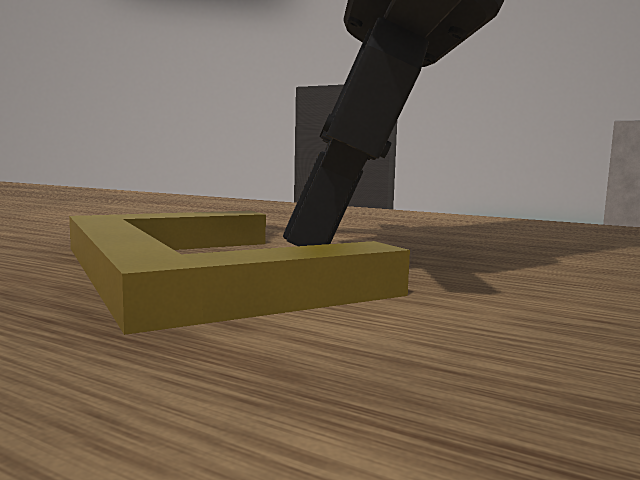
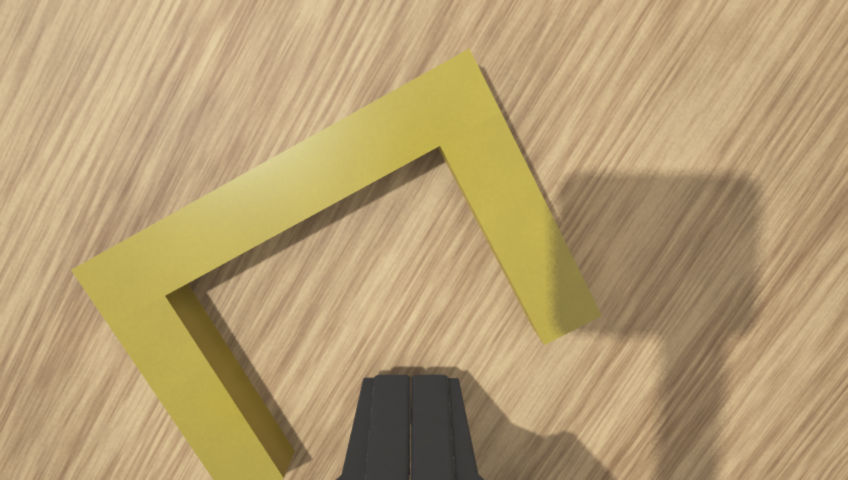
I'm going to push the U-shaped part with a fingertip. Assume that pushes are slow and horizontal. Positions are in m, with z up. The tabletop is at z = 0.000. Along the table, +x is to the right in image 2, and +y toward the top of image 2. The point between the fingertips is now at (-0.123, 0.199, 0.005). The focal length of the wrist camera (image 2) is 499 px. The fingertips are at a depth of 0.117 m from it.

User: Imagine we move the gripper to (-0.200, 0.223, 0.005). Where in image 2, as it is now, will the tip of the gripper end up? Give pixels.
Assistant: (66, 300)

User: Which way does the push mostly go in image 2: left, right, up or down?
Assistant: left

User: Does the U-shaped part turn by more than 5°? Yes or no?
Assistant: Yes
